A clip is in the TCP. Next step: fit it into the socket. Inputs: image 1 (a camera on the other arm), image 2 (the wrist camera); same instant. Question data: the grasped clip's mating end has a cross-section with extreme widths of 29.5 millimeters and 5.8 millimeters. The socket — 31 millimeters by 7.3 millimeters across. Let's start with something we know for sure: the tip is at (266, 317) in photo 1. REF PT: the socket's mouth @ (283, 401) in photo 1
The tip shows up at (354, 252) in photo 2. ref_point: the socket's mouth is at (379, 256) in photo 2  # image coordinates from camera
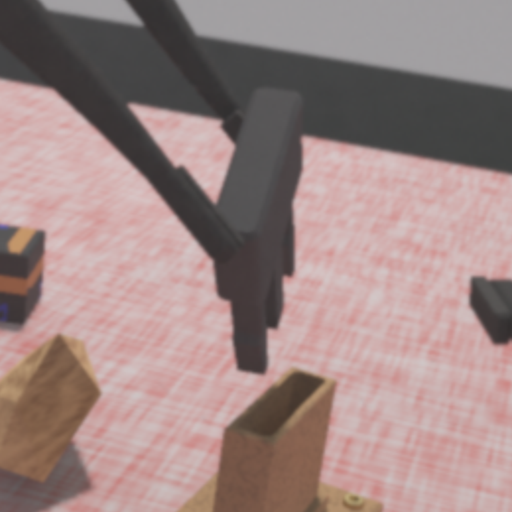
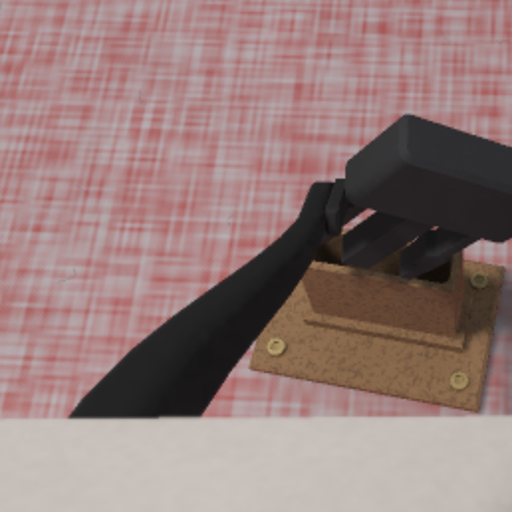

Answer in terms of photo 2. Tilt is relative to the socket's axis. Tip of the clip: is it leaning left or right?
Left.
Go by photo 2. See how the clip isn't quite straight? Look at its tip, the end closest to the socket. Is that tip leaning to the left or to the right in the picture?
Left
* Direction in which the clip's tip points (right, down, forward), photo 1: [0.09, 0.57, 0.82]
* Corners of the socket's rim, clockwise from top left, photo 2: (313, 228), (454, 253), (448, 284), (304, 259)
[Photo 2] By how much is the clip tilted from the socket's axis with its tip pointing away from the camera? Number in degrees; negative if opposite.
10
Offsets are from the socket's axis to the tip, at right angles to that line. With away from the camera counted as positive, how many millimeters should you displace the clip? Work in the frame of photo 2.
5.3 mm
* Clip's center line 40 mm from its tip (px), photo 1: (258, 183)
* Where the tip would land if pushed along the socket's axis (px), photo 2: (361, 283)
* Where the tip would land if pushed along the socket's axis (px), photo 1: (256, 387)
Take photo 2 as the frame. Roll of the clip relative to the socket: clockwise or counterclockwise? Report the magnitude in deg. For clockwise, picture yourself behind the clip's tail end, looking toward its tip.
Counterclockwise, 11 deg
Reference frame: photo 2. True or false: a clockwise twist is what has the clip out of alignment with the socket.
False
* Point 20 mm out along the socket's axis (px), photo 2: (372, 214)
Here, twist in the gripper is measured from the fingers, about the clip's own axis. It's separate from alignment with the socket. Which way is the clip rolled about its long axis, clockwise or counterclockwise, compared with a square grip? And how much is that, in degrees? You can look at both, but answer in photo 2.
Clockwise, 1 deg
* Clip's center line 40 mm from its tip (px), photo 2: (467, 176)
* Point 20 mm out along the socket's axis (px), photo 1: (297, 309)
